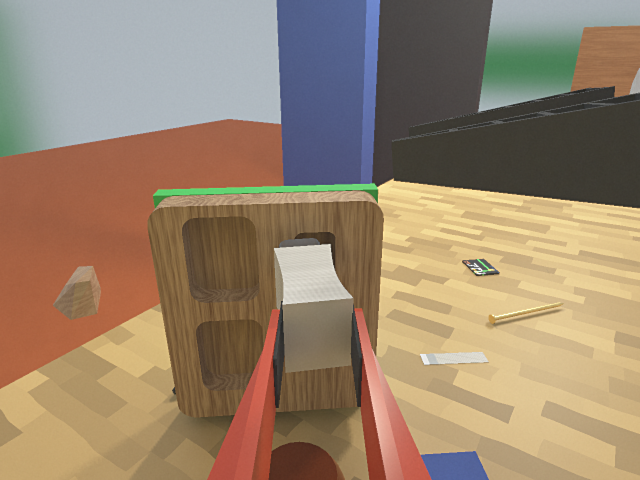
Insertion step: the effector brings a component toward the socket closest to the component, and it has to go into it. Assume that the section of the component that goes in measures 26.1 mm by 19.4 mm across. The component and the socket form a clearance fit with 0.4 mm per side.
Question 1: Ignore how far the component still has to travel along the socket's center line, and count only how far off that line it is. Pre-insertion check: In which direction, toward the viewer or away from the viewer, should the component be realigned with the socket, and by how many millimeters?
Away from the viewer, 0.9 mm

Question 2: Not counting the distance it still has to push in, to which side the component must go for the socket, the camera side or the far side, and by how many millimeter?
To the far side, 0.9 mm.

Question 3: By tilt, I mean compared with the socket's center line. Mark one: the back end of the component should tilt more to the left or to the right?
left

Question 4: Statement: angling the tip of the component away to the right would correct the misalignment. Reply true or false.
true

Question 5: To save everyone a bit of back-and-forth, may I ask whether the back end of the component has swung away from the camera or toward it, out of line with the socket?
Away

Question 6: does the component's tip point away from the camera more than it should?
no

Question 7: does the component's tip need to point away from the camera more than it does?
yes

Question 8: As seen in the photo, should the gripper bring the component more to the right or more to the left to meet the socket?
It should bring it more to the right.

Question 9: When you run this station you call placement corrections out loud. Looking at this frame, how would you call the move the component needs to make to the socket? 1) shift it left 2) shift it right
2

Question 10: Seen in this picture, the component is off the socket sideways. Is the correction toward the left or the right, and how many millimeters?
Toward the right, 7.9 mm
